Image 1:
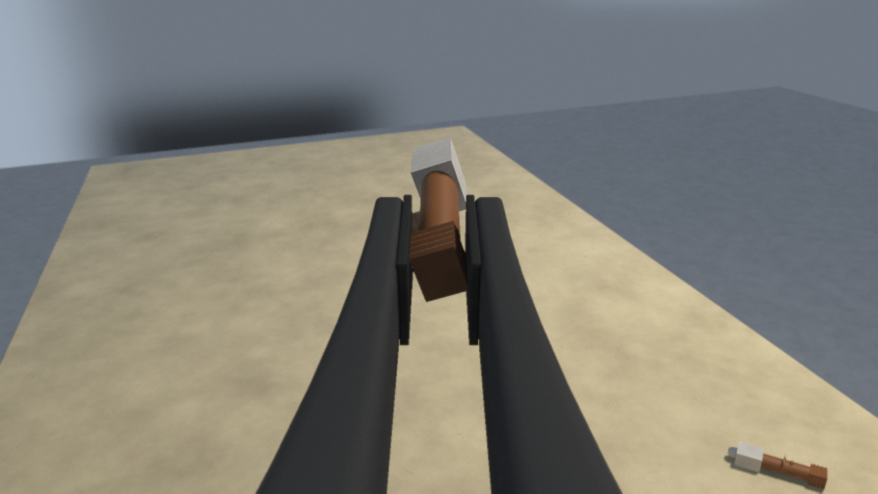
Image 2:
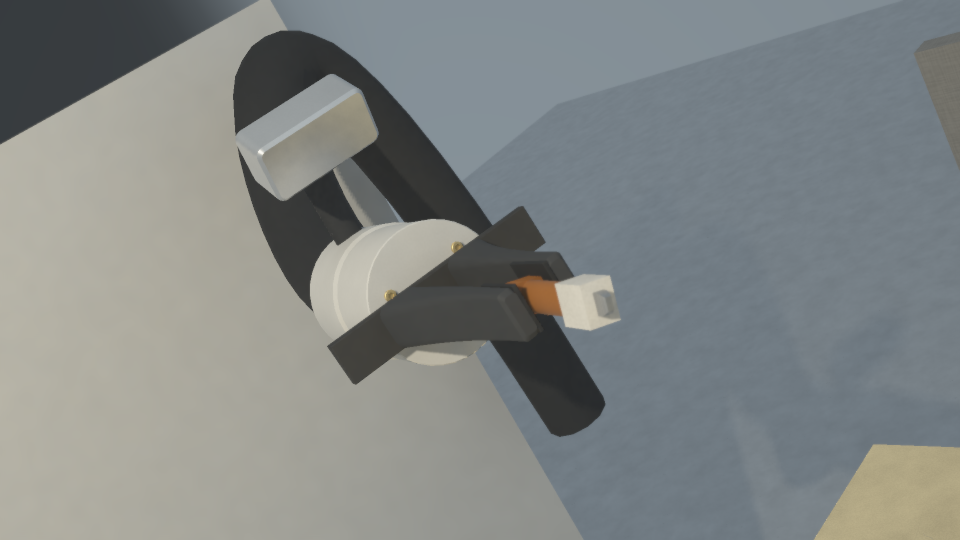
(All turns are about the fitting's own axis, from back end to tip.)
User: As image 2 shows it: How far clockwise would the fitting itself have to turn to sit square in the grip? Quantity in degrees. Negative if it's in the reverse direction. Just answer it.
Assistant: -18
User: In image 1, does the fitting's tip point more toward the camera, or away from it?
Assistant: Away
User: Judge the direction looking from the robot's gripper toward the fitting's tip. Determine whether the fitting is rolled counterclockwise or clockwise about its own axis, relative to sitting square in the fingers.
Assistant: Counterclockwise
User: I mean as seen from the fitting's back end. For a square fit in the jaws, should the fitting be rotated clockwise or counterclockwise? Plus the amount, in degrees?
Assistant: 18 deg clockwise
